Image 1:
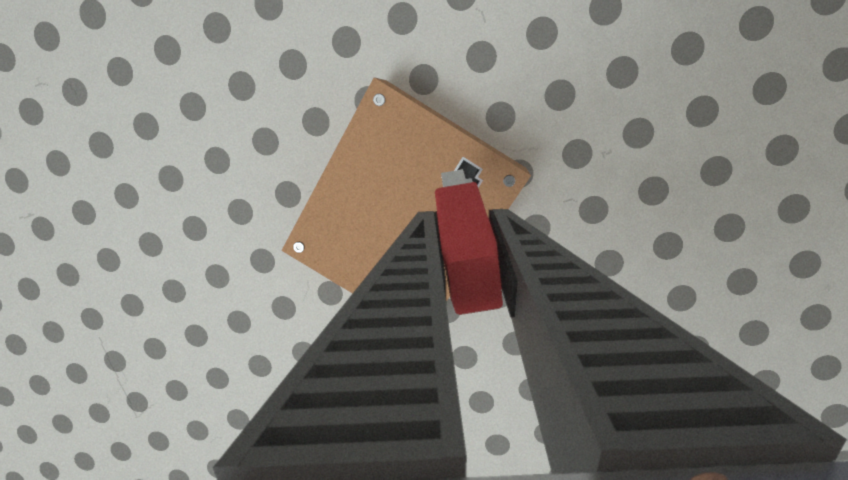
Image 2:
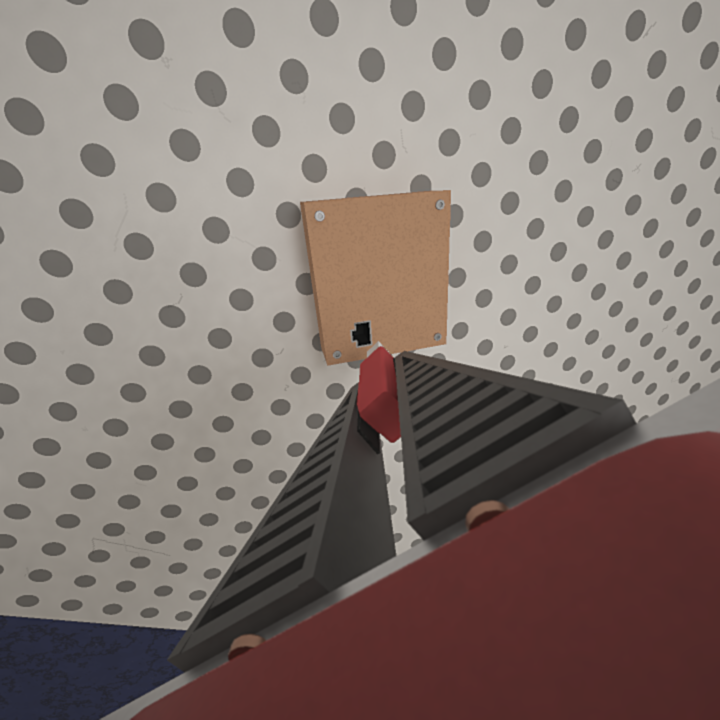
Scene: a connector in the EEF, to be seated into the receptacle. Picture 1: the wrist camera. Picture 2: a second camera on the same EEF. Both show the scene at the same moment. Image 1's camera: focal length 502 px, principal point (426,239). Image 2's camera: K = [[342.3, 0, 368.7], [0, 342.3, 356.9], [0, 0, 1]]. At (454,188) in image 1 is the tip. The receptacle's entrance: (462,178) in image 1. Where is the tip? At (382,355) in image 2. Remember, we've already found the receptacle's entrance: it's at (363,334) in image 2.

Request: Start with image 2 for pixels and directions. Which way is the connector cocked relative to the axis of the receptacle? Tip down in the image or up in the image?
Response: Down
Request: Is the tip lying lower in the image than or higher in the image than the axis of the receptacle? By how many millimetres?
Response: Higher, 0.1 mm
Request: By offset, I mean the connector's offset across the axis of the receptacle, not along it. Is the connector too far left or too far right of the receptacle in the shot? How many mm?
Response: Right, 1.7 mm
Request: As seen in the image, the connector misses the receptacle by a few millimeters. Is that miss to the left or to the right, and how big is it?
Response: To the right, 1.7 mm
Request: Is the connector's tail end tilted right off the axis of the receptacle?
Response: No
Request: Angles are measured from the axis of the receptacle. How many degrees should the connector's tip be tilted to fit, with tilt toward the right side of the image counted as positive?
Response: -15°
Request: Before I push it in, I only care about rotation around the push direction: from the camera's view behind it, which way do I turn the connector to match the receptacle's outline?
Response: Clockwise
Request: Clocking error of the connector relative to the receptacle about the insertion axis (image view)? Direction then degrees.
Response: CCW 40 deg
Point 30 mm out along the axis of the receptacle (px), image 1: (458,193)
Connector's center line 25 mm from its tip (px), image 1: (462,225)
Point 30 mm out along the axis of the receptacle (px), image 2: (380,359)
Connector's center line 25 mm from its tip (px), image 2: (384,378)
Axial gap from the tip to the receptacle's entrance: 26.5 mm
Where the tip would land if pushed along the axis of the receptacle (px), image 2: (366,333)
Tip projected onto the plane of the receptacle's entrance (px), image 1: (458,176)
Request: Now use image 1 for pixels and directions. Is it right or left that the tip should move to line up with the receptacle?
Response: Right
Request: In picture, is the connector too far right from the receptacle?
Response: No
